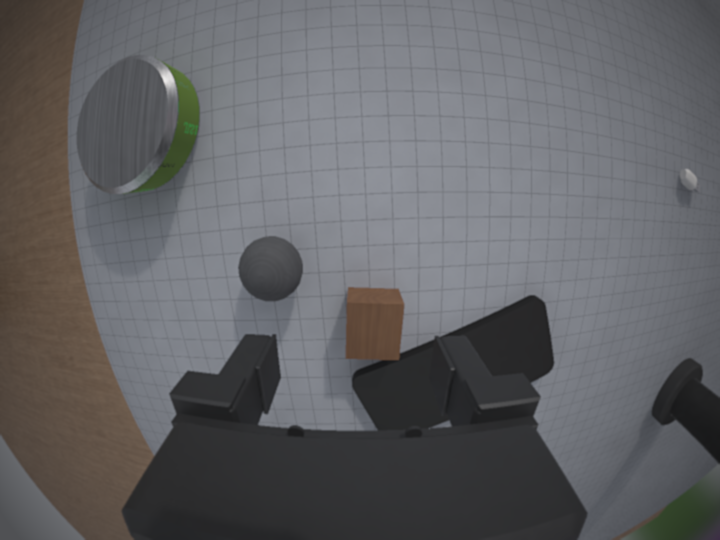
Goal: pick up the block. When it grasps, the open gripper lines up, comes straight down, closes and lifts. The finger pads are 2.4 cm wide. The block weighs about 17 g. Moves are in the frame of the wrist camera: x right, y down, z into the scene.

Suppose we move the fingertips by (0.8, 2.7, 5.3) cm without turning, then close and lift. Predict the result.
The fingers miss it, and close on air.
